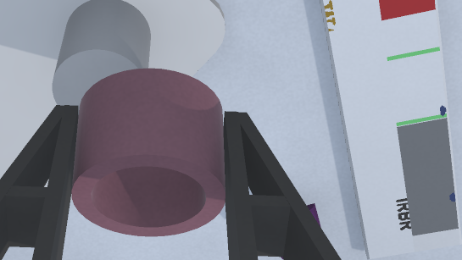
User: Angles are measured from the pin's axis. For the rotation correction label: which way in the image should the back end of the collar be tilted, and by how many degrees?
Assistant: Left, 3°
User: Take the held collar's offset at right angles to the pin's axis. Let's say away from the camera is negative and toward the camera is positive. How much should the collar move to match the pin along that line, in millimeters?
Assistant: -3 mm
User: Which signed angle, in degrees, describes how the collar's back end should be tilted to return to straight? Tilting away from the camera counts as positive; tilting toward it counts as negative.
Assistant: -18°
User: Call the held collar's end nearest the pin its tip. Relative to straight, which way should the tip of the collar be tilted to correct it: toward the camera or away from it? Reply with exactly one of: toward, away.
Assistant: away
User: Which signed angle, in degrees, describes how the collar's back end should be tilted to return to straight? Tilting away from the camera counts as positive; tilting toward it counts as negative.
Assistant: -18°
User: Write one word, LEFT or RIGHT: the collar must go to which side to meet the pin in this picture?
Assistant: LEFT
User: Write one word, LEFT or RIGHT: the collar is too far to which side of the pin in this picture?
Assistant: RIGHT
